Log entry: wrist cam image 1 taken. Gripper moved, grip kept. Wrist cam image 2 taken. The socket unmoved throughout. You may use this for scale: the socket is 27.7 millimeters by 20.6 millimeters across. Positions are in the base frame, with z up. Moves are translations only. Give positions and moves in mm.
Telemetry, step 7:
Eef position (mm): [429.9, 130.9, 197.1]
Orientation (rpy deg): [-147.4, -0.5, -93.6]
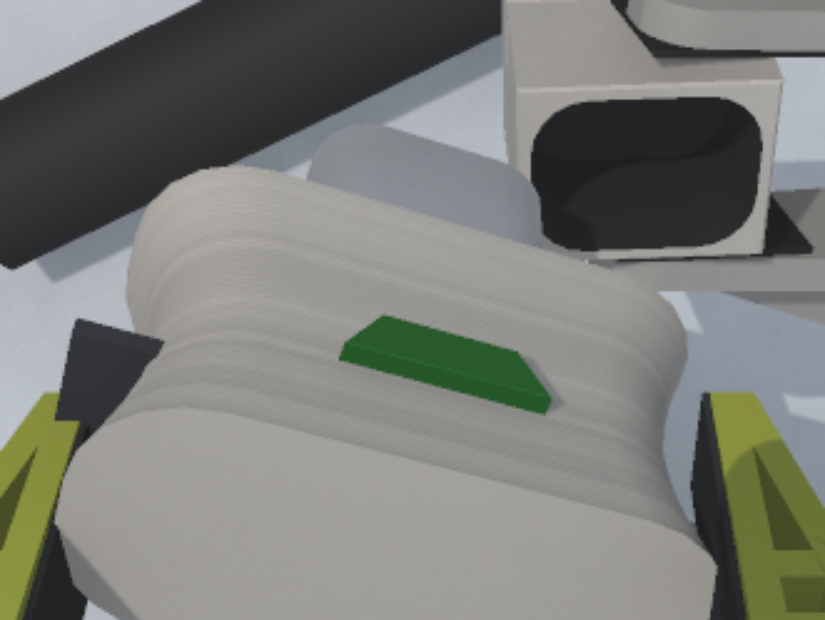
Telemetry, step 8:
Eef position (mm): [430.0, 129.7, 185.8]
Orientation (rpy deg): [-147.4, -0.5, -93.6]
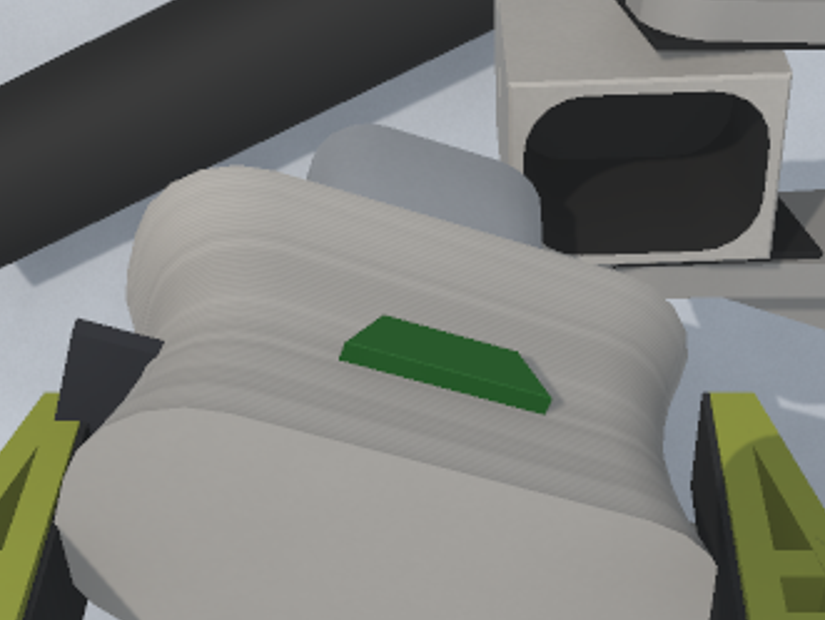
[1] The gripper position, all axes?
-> [430.0, 129.7, 185.8]
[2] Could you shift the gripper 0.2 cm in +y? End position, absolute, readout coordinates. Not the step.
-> [430.0, 131.7, 185.8]
